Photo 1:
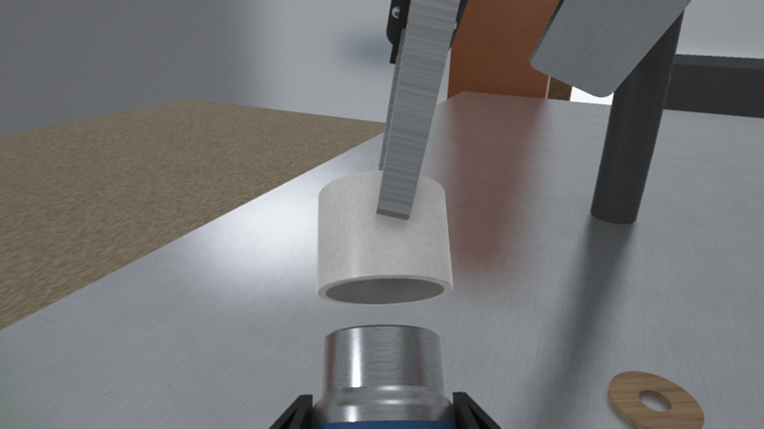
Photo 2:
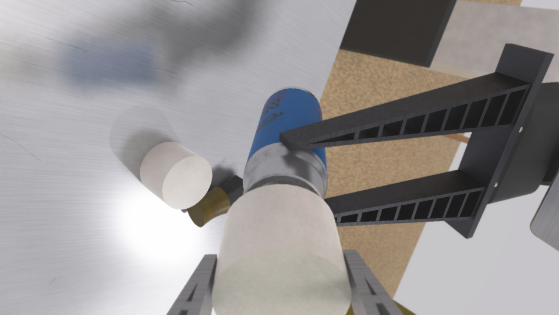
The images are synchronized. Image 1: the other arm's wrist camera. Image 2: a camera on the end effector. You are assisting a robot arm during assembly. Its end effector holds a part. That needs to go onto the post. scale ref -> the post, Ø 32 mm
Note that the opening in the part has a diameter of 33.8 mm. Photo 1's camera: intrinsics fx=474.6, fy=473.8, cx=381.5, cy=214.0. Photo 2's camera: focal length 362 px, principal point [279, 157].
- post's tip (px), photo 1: [381, 338]
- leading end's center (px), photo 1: [384, 292]
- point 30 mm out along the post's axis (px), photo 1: [380, 237]
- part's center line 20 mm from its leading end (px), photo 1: [382, 226]
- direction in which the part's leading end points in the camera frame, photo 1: [0.03, 0.93, -0.37]
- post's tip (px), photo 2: [282, 210]
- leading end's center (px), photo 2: [279, 229]
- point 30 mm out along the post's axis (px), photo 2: [276, 269]
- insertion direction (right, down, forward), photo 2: [0.07, -0.48, 0.88]
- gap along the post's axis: 12.9 mm
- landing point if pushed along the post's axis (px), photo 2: [281, 207]
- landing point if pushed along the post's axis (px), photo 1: [385, 338]
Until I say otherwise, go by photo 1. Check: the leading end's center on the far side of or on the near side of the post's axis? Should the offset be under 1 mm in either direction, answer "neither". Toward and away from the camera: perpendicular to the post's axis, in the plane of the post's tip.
neither
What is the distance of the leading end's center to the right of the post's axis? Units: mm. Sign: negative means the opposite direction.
1.1
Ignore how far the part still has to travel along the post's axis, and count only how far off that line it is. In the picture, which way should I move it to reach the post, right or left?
left
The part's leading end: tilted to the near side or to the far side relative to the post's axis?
far side
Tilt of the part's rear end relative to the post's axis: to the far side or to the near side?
near side
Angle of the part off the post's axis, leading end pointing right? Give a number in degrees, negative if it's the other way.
1
